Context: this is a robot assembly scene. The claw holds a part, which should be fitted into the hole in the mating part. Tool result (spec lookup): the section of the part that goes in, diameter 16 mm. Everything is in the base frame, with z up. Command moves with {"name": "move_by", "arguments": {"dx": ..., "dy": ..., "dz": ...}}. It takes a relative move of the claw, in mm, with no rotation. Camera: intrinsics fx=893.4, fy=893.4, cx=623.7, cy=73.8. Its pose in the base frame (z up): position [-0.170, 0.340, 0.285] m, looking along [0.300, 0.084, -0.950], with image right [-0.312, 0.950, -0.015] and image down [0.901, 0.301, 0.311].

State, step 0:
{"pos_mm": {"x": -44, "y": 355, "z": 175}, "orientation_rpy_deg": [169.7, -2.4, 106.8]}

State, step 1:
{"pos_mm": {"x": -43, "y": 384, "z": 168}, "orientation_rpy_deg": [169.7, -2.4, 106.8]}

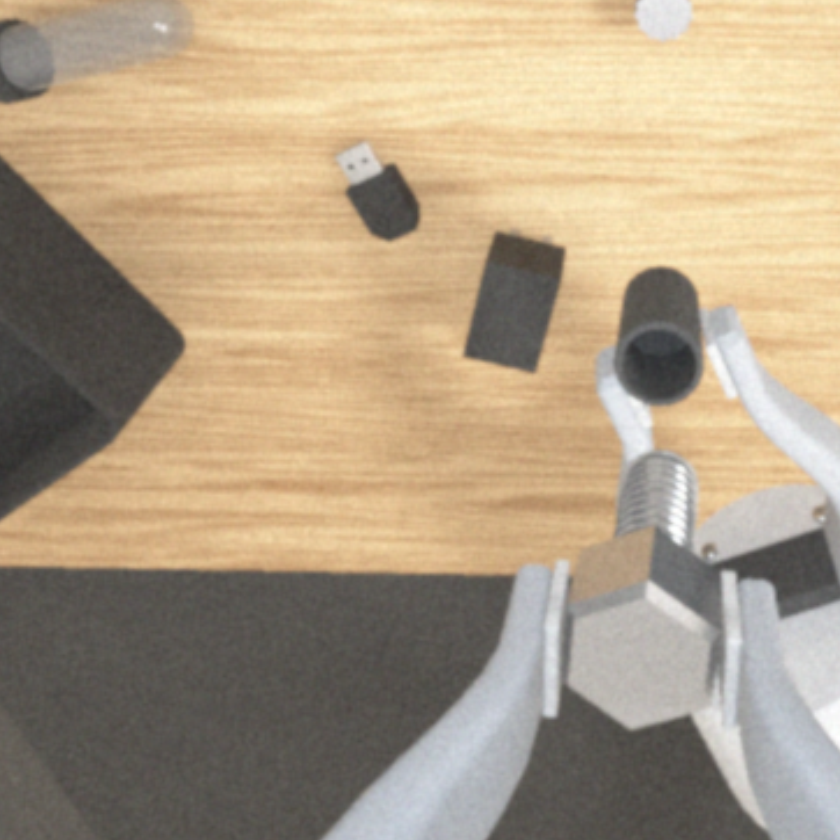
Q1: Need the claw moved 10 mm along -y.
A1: {"name": "move_by", "arguments": {"dx": 0, "dy": -10, "dz": 0}}
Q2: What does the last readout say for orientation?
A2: [169.7, -2.4, 106.8]
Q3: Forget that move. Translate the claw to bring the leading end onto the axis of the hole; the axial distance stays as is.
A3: {"name": "move_by", "arguments": {"dx": -19, "dy": -7, "dz": -4}}
